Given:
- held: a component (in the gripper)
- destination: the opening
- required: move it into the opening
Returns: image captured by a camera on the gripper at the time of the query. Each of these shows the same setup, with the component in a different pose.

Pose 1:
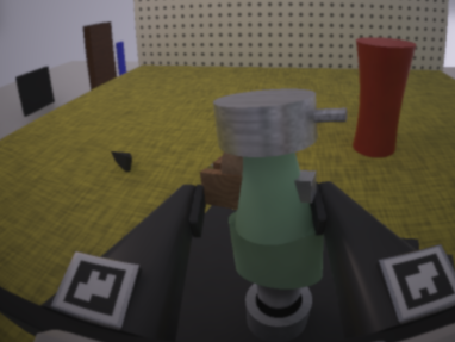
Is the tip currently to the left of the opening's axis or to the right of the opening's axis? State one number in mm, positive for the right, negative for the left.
0.2
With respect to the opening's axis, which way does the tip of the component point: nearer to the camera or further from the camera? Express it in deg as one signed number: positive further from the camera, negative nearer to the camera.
-10
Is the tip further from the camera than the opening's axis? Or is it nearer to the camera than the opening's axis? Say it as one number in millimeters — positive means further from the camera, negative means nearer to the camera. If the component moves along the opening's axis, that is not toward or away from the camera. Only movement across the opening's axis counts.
0.3

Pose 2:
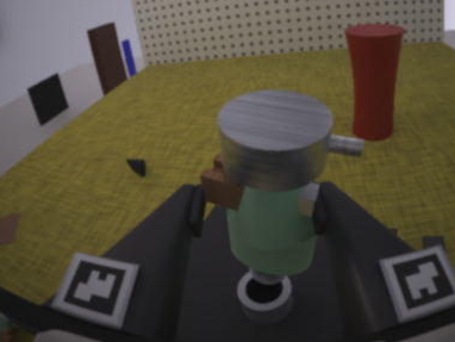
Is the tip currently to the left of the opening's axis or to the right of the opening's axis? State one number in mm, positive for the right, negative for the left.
3.7
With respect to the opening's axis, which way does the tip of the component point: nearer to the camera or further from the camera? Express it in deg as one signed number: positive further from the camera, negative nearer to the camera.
5
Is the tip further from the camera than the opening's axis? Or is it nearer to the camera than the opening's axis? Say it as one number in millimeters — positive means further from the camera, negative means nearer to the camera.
-3.3

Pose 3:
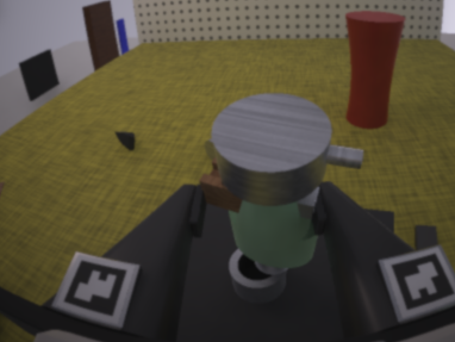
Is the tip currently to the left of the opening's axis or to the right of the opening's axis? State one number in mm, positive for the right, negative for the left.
6.9
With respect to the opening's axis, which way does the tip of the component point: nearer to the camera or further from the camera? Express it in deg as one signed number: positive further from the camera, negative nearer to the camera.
9
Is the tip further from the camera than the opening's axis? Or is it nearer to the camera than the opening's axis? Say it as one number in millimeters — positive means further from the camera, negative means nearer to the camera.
-0.8

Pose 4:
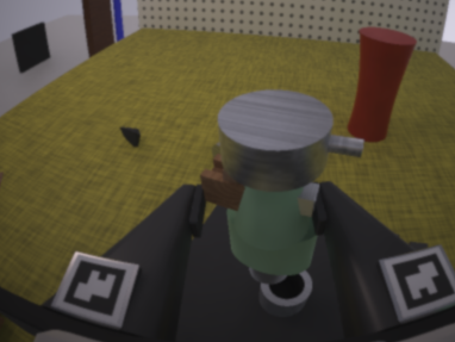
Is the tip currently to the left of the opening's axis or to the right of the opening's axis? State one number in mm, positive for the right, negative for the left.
-9.0
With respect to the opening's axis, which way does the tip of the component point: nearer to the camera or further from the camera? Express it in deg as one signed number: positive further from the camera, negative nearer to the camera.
0
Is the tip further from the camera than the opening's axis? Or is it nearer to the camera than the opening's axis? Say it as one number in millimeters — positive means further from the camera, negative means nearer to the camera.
-7.3

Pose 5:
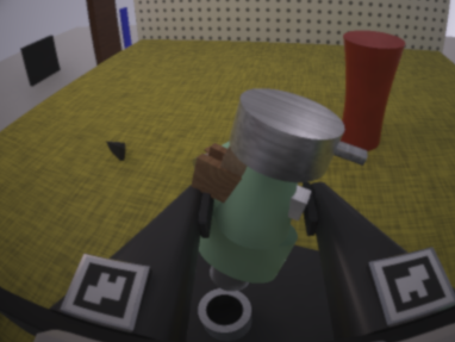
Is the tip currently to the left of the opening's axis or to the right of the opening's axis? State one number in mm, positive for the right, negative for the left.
4.5
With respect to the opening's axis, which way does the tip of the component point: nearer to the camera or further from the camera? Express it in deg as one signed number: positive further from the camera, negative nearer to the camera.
-3
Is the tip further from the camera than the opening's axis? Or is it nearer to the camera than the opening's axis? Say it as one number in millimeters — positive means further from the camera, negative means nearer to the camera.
1.5

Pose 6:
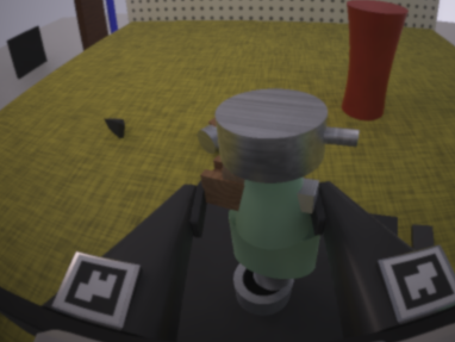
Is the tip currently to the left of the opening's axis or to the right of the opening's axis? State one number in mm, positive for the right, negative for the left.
4.2
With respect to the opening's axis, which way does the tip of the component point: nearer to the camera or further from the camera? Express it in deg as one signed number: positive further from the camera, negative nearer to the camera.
-7
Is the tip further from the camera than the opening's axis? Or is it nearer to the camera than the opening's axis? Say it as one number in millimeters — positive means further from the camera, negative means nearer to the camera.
-1.5

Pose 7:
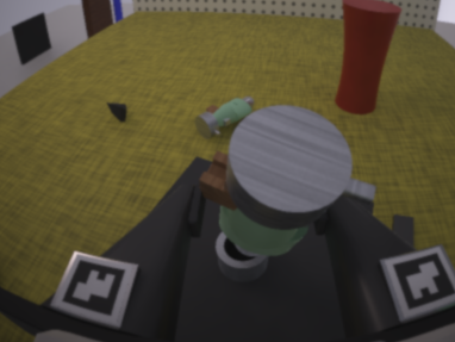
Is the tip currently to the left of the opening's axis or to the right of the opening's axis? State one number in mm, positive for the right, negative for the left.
4.1
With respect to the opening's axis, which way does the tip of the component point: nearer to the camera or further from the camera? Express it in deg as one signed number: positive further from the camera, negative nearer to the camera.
16
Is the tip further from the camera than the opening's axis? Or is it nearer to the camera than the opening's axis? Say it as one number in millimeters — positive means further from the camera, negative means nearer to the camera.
-1.9

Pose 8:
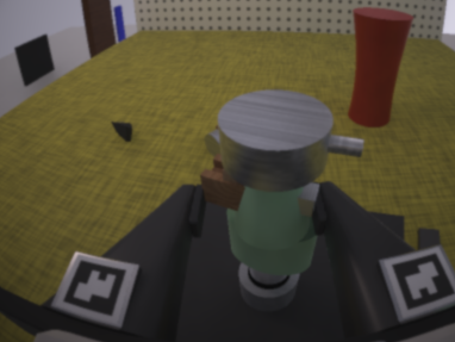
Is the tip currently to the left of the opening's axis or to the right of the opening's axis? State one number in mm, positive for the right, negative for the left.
0.0
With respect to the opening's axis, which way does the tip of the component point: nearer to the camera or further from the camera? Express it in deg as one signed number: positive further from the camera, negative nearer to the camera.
0
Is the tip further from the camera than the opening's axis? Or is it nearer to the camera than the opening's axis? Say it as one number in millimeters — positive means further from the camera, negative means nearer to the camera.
0.0
